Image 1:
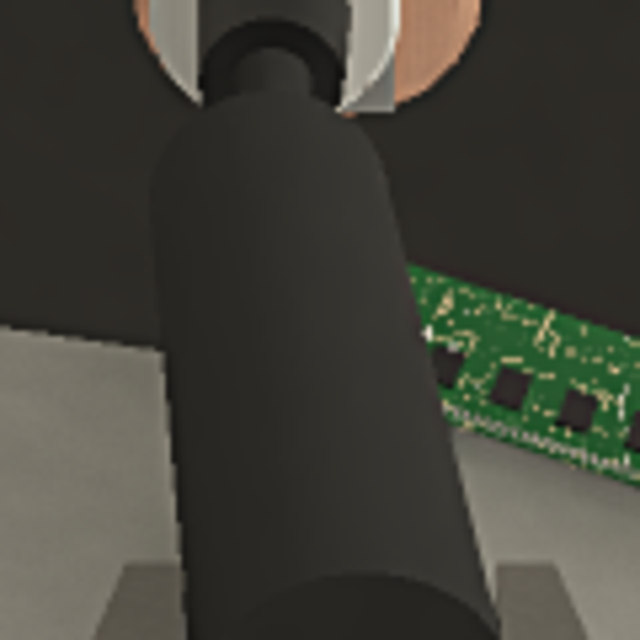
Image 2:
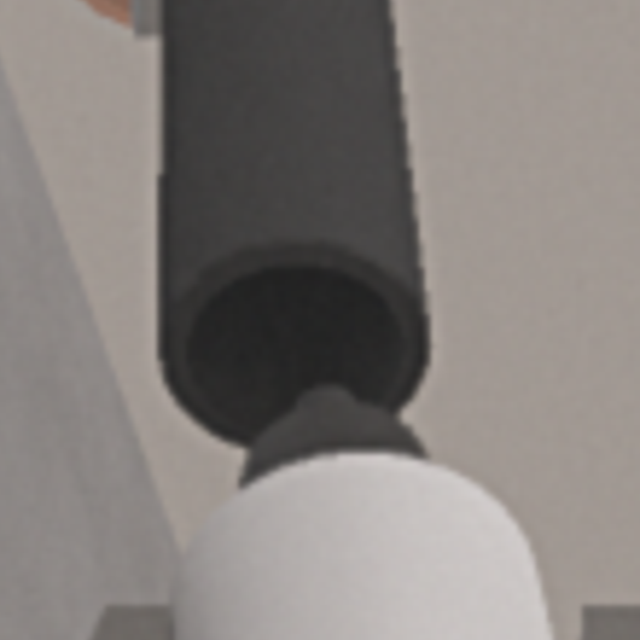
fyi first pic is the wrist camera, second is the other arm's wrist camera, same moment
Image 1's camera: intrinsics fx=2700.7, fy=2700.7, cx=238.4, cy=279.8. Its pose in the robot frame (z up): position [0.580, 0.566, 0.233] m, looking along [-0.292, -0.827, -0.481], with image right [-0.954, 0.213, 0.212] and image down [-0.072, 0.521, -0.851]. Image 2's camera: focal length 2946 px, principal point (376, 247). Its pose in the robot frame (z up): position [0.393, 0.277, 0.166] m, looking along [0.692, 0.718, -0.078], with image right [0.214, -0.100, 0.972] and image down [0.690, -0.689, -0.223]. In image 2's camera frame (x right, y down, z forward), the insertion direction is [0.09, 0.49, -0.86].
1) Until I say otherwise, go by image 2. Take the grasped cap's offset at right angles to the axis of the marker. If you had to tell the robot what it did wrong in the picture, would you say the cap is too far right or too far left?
I'd say it's too far left.
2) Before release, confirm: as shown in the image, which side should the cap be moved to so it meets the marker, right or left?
Right
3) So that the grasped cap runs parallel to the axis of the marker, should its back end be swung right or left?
left
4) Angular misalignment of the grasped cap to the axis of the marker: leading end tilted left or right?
left
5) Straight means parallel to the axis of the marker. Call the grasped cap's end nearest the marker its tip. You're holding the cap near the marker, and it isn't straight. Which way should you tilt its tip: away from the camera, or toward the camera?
toward
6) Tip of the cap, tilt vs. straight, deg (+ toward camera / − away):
-6°
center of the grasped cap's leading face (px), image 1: (267, 196)
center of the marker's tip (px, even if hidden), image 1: (269, 133)
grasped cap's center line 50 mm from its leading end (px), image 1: (338, 616)
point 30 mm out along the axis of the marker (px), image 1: (259, 358)
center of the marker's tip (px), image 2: (325, 411)
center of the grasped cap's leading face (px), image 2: (295, 352)
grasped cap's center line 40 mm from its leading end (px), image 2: (276, 17)
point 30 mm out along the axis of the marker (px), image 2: (291, 174)
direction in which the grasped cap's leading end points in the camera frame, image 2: [0.06, 0.58, -0.81]
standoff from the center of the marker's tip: 6.9 mm
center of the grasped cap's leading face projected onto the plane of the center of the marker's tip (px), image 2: (303, 413)
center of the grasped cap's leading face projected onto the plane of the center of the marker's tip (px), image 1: (269, 149)
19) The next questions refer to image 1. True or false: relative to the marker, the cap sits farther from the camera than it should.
True
